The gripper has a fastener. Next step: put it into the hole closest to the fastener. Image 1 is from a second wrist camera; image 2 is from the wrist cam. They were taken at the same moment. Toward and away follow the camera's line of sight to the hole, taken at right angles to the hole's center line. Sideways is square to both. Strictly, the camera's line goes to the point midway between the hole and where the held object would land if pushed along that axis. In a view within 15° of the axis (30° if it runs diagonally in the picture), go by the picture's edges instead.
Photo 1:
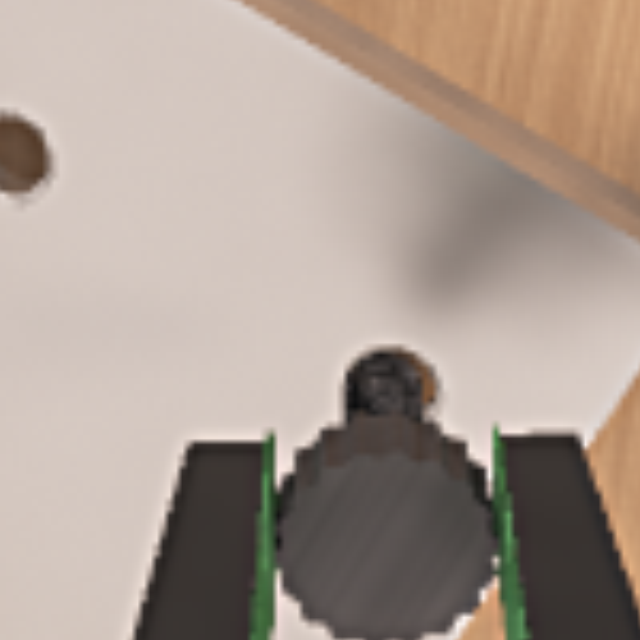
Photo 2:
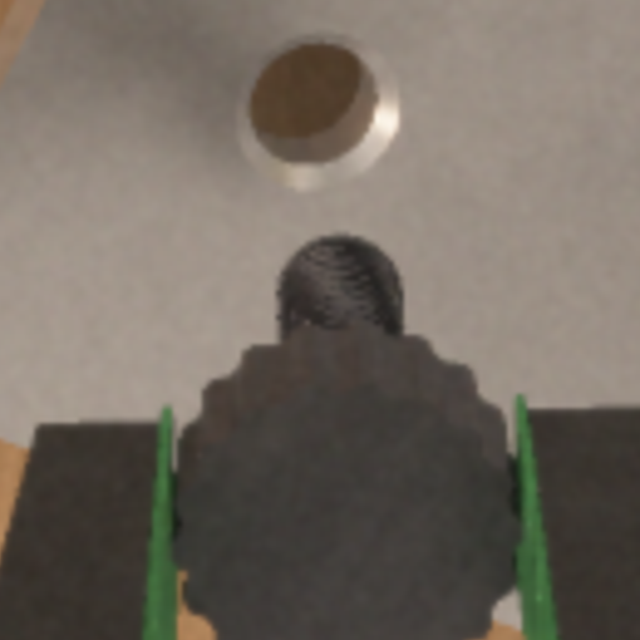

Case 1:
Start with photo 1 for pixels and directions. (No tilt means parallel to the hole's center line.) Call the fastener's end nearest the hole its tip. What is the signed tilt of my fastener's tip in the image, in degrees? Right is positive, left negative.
-12°
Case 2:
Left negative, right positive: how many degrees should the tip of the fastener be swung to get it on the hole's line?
12°
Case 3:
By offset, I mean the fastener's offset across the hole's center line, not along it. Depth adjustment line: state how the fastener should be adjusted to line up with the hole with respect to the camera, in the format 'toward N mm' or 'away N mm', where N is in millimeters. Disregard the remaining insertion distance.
away 7 mm
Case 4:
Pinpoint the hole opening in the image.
[392, 393]
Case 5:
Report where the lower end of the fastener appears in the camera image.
[381, 386]
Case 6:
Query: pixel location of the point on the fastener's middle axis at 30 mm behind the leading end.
[386, 540]
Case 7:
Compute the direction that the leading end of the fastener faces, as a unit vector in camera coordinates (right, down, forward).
[-0.01, -0.33, 0.94]
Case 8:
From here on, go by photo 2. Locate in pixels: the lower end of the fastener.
[339, 288]
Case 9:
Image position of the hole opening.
[318, 111]
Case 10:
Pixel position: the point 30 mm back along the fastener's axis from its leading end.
[346, 525]
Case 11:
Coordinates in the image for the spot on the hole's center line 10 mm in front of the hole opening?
[355, 171]
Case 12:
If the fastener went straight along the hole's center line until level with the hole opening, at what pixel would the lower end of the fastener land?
[294, 208]
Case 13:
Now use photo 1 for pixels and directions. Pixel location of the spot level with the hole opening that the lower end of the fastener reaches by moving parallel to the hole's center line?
[407, 335]
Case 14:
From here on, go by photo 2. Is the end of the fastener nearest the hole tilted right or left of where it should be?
right
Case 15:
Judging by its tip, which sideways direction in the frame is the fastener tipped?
Right
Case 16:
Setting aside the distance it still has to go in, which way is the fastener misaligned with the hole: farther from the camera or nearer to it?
Farther
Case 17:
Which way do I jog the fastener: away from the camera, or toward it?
toward
